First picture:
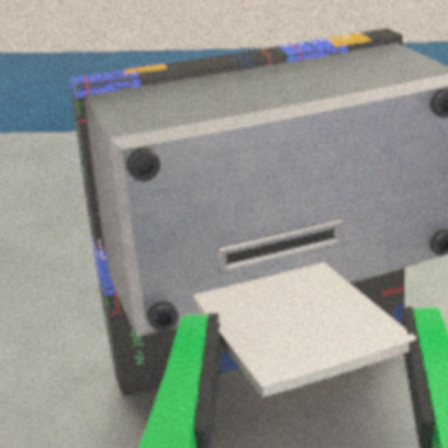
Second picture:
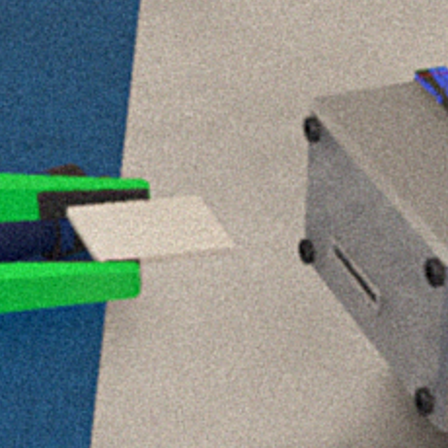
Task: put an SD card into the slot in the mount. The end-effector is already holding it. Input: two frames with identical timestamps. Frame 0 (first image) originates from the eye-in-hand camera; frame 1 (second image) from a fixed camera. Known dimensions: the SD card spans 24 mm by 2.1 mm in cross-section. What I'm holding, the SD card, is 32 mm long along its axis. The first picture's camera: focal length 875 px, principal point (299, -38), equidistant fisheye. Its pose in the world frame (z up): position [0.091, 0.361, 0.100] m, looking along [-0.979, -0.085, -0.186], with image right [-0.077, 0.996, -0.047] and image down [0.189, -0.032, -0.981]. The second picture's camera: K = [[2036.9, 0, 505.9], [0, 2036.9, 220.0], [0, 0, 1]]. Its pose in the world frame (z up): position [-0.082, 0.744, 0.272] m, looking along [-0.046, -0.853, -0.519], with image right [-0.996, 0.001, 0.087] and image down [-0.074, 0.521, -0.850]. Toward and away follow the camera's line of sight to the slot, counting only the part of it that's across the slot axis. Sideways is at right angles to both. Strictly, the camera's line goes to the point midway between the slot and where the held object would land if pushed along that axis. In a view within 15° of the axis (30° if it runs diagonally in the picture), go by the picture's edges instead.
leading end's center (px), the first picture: (260, 283)
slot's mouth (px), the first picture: (283, 247)
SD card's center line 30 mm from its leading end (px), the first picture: (335, 361)
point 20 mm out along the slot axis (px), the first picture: (323, 292)
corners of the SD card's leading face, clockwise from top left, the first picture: (192, 294), (323, 262), (324, 272), (194, 305)
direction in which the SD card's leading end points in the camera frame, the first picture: [-0.39, -0.05, 0.92]
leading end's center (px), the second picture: (216, 224)
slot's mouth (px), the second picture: (353, 274)
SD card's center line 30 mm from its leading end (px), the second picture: (92, 237)
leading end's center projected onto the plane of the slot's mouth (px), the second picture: (328, 203)
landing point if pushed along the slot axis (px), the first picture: (209, 217)
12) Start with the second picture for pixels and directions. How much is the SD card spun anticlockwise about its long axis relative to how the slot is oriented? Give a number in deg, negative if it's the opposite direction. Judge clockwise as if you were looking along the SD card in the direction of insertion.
0
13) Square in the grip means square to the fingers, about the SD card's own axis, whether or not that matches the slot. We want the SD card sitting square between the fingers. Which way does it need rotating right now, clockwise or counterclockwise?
It needs rotating clockwise, by 3°.
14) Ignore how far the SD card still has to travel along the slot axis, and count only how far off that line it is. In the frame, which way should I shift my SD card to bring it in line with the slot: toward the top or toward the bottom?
bottom
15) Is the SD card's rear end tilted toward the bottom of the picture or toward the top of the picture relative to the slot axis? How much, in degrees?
up, 5°
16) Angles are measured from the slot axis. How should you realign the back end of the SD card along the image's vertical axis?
Tilt it down
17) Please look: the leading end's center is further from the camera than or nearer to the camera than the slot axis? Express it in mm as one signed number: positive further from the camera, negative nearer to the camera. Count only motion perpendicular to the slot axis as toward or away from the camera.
6.4
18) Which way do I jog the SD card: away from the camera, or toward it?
toward
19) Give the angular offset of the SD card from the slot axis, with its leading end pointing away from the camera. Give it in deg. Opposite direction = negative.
3
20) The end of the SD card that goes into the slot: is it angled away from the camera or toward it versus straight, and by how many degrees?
Away from the camera, 3°
